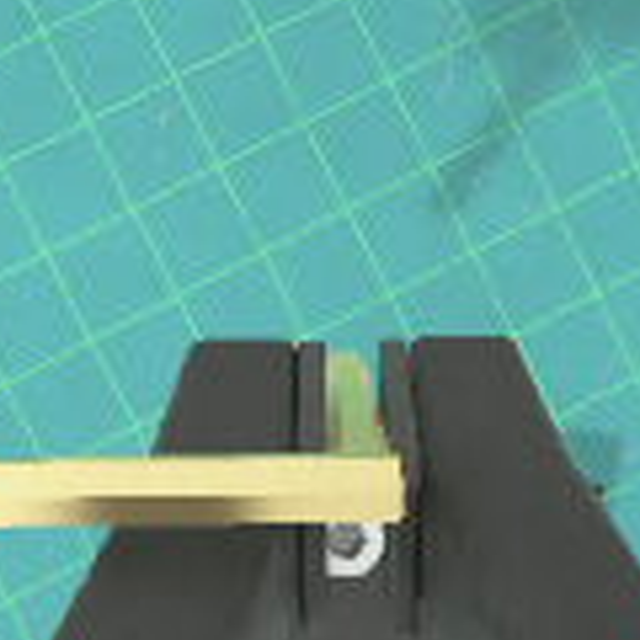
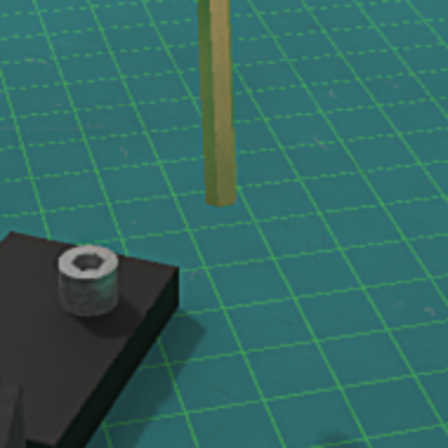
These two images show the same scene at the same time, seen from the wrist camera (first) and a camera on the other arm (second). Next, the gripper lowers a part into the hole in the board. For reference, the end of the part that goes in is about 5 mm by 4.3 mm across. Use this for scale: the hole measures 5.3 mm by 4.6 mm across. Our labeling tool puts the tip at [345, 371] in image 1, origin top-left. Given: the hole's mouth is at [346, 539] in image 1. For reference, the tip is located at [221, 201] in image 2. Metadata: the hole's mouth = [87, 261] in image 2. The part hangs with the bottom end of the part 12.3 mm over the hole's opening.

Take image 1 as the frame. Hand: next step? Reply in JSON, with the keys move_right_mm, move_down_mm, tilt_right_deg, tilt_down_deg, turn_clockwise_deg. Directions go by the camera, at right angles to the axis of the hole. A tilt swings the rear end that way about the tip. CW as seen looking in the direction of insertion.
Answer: {"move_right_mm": 2.3, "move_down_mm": 20.3, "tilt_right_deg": 9, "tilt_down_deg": -5, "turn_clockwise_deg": 9}
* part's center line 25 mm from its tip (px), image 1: [349, 397]
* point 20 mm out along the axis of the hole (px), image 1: [377, 561]
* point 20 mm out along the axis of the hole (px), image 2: [83, 148]
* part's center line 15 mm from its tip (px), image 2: [217, 105]
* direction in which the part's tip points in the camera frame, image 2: [0.02, 0.93, 0.36]
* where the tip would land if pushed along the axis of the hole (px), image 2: [220, 270]
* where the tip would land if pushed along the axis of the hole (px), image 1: [327, 369]
